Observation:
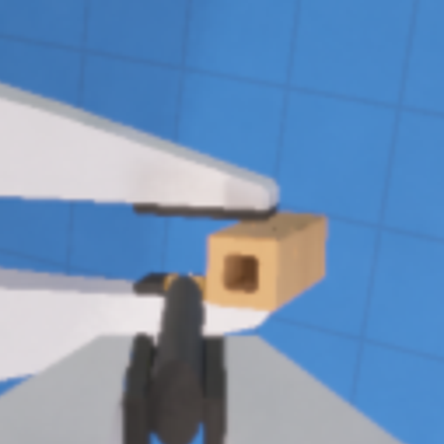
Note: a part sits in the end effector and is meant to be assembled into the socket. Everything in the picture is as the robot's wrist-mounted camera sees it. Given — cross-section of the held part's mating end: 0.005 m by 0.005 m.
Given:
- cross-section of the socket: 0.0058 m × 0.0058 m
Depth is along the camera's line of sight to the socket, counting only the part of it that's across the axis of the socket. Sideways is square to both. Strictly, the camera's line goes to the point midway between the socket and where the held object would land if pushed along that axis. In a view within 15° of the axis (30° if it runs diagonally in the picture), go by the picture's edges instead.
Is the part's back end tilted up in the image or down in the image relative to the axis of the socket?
down
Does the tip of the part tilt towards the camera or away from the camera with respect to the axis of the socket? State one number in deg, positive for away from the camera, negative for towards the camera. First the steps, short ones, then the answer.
Tip at (185, 293)
30 mm back along its center line: (179, 362)
If it were straight, that would be at (85, 344)
The difference has a component of 66.8 px towards the camera
At about 8.21 px/mm, that's 66.8 / 8.21 = 8.1 mm
Its back end leans asin(8.1 / 30) = 16° that way, so its tip points away from the camera
Final answer: +16
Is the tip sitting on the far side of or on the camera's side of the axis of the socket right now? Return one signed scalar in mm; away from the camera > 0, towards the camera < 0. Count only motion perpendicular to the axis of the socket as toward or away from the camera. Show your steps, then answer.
Tip at (185, 293), socket at (240, 273)
Gap along the axis ≈ 24.4 mm
Pushed straight in, it lands at (244, 263)
Its miss has a component of 7.8 px towards the camera
Scale that way ≈ 6.24 px/mm
Offset = 7.8 / 6.24 = 1.2 mm
Final answer: -1.2
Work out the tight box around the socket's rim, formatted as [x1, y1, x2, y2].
[222, 252, 259, 294]
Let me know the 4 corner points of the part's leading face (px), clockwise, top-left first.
(166, 274), (204, 275), (204, 312), (166, 311)
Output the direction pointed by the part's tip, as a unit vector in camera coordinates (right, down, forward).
[-0.05, -0.33, 0.94]
